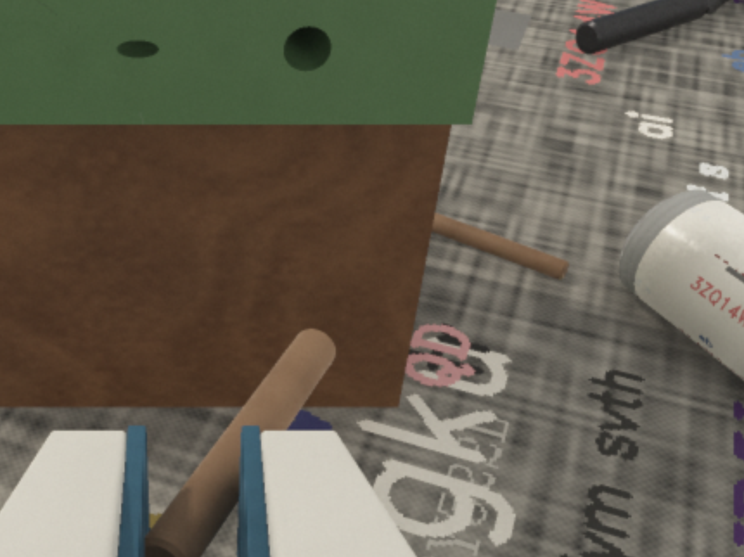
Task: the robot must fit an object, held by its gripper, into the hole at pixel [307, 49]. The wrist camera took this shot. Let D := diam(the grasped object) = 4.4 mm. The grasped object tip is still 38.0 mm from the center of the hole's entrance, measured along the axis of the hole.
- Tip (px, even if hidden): [316, 345]
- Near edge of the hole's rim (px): [303, 26]
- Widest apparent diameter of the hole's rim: 49 px
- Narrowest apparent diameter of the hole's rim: 44 px
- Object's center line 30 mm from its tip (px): [182, 533]
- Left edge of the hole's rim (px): [283, 54]
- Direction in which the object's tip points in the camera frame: [0.44, -0.46, 0.77]
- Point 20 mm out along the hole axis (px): [324, 131]
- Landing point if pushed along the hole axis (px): [288, 152]
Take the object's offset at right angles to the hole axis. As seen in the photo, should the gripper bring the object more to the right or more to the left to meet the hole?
It should bring it more to the right.
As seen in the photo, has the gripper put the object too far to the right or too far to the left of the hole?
It has put it too far to the left.
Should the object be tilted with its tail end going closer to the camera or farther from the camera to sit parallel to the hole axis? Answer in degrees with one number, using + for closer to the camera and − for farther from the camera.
-15
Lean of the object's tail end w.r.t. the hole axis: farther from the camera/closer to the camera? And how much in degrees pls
Closer, 15 degrees
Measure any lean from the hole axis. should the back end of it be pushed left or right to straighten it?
right
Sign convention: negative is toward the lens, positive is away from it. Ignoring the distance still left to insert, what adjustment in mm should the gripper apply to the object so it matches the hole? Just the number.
-13.7
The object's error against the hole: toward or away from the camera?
Away
